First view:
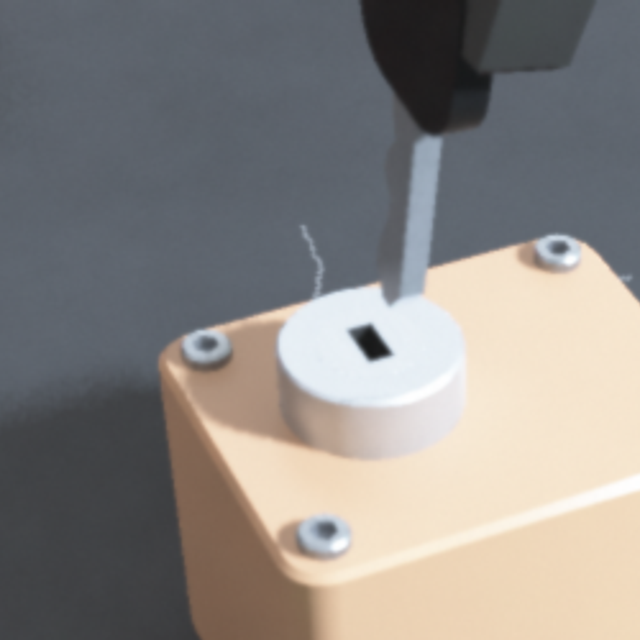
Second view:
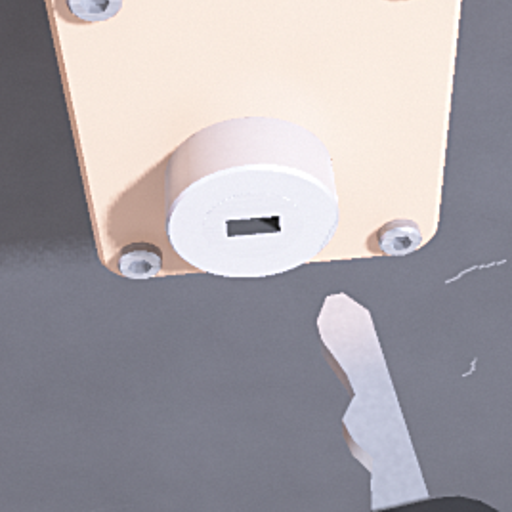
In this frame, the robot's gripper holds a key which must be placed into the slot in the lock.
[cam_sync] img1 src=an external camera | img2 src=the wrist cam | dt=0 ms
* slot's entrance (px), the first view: (370, 342)
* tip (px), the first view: (397, 299)
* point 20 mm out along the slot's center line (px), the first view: (364, 185)
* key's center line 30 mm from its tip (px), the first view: (422, 49)
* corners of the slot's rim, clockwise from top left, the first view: (345, 330), (371, 322), (395, 355), (368, 363)
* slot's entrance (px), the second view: (253, 226)
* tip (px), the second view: (335, 302)
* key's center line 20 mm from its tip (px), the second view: (384, 468)
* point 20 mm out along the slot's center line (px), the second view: (266, 378)
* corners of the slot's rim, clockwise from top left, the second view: (225, 220), (279, 215), (280, 231), (227, 236)
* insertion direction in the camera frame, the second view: [-0.10, -0.63, 0.77]
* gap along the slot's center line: 11 mm
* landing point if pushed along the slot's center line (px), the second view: (323, 220)
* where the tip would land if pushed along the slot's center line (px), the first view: (399, 387)
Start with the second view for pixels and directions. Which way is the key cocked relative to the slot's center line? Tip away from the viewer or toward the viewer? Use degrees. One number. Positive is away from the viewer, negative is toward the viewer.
2.5
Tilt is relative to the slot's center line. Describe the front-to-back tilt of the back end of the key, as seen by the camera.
Leaning toward the camera
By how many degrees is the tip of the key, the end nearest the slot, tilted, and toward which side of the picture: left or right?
6.8° to the left
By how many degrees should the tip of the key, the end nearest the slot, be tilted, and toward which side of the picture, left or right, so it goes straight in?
6.8° to the right
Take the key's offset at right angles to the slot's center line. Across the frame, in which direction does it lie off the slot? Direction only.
right
